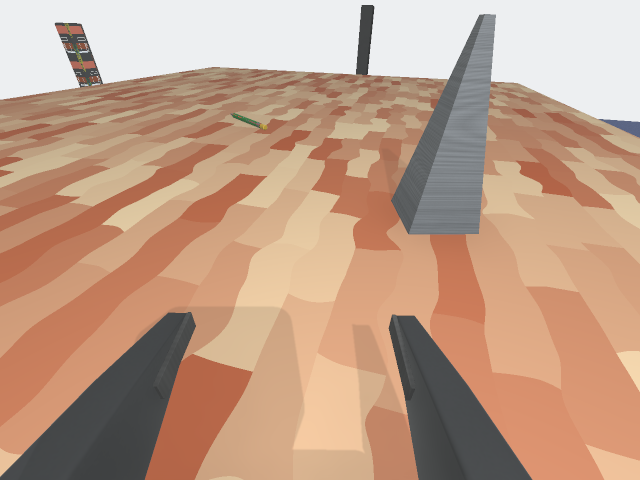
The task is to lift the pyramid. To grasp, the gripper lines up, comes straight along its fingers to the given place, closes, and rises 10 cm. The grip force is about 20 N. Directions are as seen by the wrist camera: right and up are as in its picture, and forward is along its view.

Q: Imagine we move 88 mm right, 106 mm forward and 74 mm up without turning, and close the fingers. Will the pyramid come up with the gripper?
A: Yes

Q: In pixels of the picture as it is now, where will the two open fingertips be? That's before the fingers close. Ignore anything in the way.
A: (384, 172) and (478, 174)

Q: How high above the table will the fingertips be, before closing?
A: 37 mm
